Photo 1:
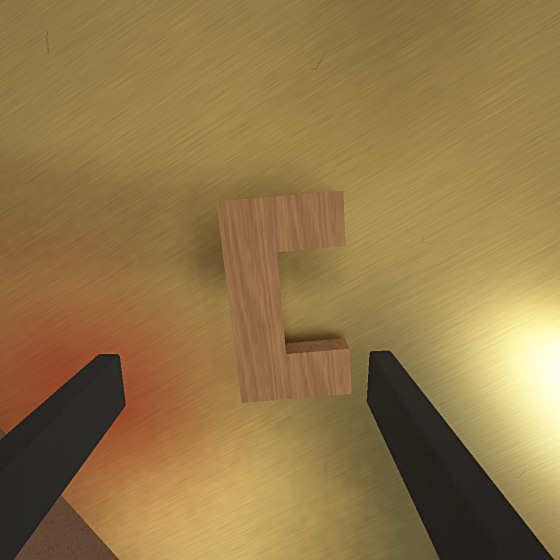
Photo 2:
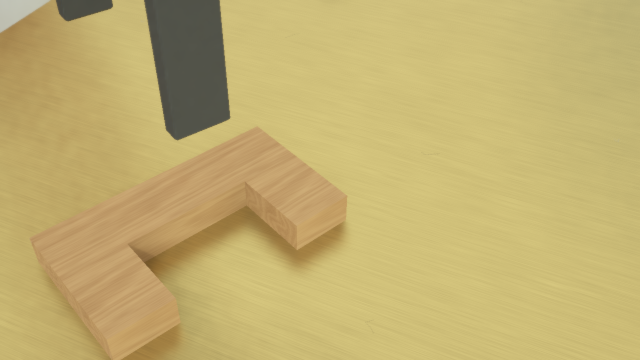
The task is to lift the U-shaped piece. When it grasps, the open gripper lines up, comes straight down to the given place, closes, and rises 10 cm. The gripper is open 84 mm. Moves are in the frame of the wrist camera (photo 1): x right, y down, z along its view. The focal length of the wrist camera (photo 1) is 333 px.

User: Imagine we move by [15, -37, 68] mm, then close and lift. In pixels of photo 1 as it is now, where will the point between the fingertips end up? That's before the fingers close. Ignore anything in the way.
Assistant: [285, 274]

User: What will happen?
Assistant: It's held firmly, and lifts cleanly.

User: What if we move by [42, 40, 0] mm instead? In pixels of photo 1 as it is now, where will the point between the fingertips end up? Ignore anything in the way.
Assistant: [368, 493]

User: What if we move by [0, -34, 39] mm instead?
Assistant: [255, 280]

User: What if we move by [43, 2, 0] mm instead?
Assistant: [369, 384]
